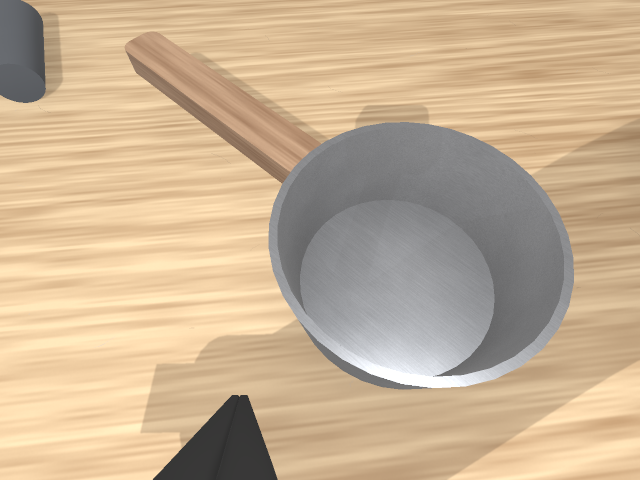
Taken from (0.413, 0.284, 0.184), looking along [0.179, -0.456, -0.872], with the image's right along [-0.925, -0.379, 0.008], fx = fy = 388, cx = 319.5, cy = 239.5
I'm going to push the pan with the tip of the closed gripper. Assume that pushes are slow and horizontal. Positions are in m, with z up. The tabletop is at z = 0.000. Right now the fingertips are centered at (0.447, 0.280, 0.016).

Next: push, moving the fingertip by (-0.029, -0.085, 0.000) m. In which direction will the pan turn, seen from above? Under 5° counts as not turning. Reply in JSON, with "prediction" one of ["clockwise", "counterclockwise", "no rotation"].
{"prediction": "no rotation"}
